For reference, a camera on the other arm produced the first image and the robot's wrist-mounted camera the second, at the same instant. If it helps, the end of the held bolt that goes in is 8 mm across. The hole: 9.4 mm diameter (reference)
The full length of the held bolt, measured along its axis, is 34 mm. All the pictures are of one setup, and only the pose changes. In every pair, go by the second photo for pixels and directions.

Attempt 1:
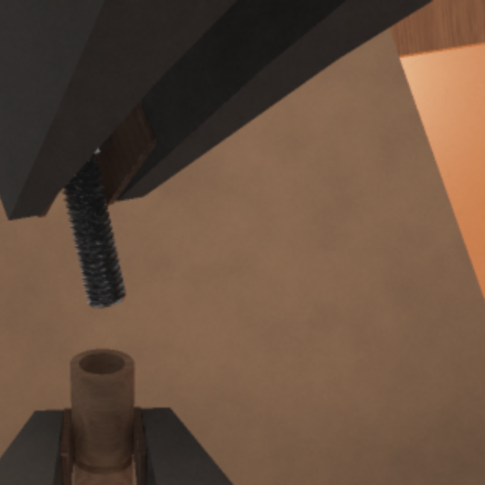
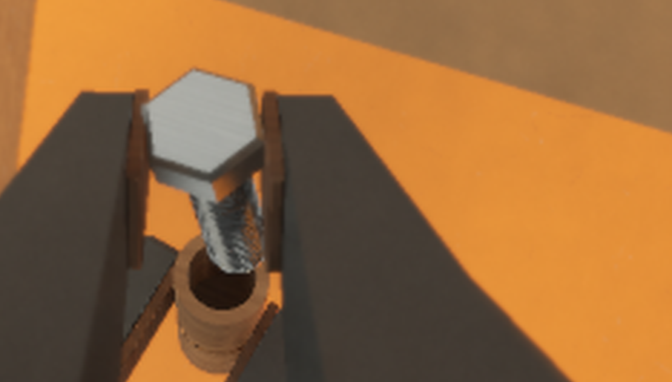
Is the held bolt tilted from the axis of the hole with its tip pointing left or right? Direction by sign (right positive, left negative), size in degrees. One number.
+8

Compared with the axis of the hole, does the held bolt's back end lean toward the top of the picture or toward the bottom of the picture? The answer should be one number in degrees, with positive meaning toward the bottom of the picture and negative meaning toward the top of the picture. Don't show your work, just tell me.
-9

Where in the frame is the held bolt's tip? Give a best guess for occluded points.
x=238, y=245

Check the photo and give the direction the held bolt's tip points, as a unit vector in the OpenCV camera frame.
[0.22, 0.52, 0.82]

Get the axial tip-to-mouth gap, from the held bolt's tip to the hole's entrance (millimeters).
12.9 mm

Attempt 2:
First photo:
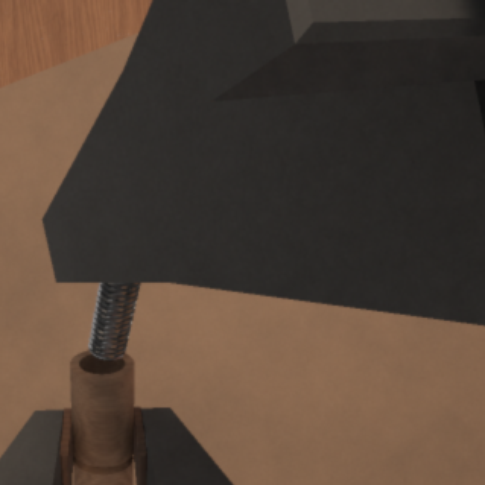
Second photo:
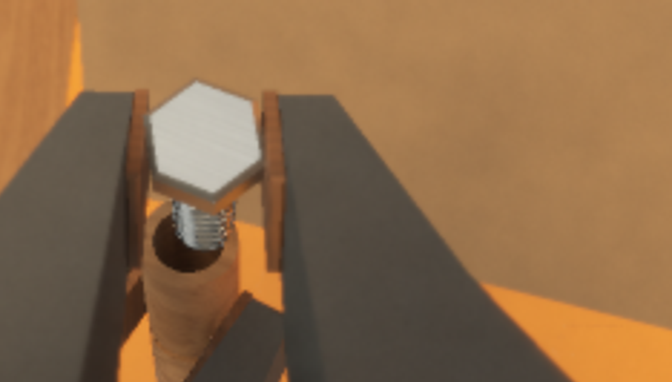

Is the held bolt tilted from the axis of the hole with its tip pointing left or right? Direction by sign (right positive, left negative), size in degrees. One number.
-1

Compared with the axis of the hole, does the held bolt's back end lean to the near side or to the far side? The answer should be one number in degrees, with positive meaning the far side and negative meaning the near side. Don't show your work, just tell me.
-15

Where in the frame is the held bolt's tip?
x=203, y=222

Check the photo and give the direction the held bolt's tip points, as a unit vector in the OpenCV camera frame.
[0.09, 0.40, 0.91]

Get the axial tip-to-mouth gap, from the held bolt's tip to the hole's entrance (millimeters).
1.9 mm

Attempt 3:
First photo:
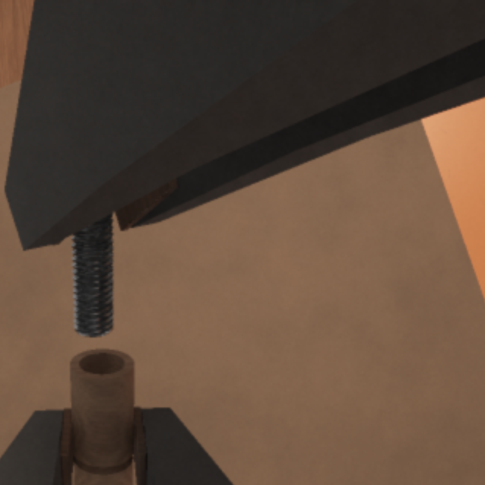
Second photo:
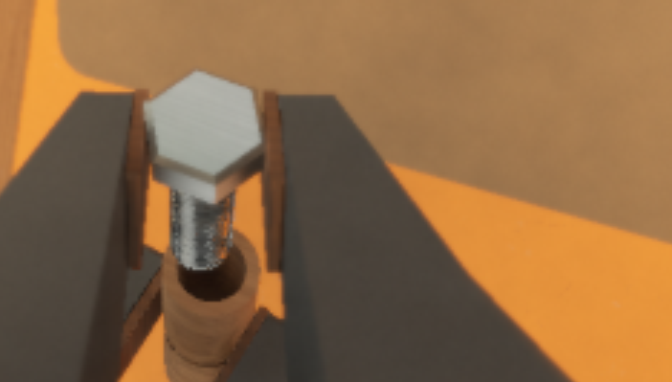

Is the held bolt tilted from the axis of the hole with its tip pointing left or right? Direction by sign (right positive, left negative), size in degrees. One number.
0

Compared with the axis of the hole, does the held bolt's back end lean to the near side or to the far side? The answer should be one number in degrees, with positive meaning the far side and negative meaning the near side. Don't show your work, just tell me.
0

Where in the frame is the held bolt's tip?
x=200, y=242

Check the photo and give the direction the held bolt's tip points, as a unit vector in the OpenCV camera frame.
[0.07, 0.51, 0.86]

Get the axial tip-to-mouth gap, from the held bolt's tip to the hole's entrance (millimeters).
7.8 mm

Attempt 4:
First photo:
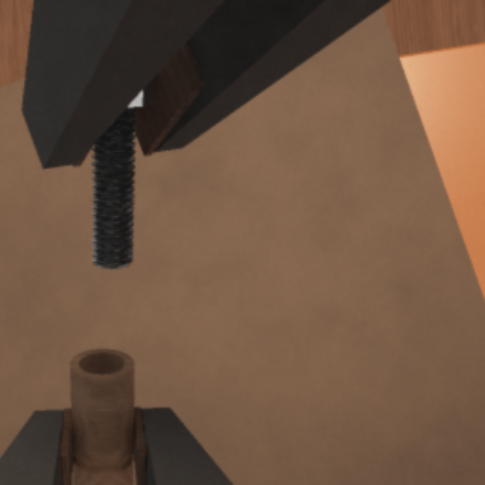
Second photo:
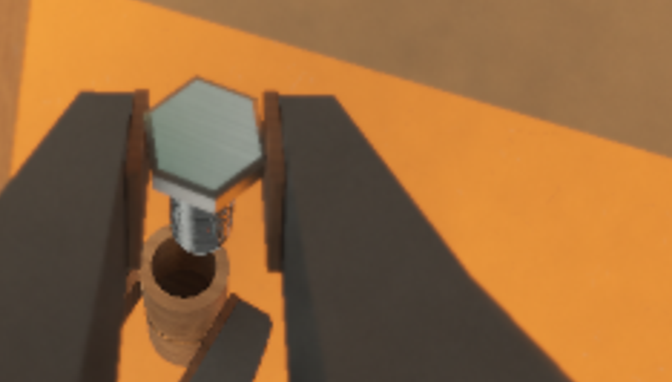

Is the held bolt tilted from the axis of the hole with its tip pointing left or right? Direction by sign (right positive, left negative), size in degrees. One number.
-1

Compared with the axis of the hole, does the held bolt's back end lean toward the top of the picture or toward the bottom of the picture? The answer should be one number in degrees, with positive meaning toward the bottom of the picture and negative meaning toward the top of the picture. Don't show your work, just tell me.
0

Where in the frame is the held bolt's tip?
x=200, y=225

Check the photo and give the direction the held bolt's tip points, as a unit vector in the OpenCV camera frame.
[0.07, 0.42, 0.91]

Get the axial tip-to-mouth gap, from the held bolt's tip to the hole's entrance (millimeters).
21.0 mm

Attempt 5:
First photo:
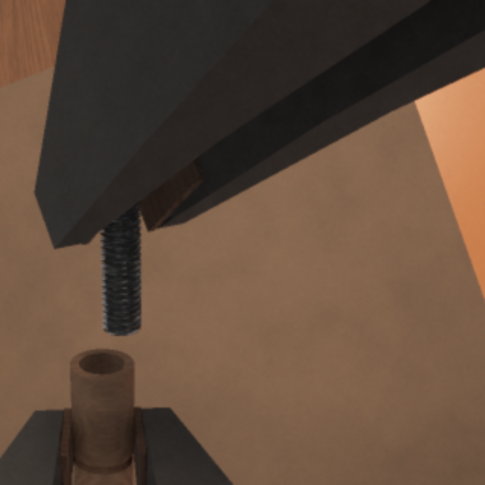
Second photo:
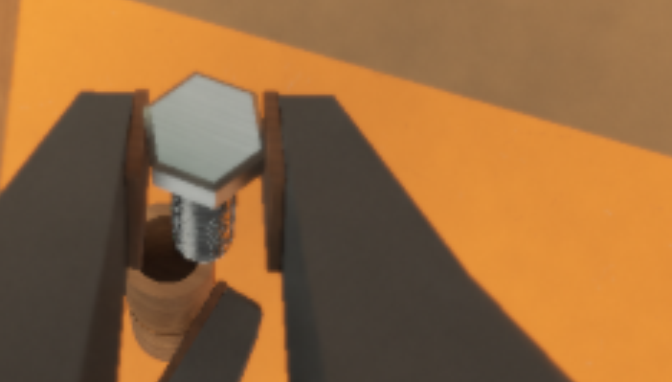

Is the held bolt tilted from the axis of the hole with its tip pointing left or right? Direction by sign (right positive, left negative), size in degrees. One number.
0

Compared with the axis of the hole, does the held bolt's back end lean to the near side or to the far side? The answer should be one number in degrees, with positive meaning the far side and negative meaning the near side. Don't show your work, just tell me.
+3

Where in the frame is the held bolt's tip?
x=203, y=234

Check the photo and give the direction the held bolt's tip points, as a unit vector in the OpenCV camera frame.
[0.08, 0.47, 0.88]

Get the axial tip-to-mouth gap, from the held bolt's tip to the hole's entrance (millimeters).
6.4 mm
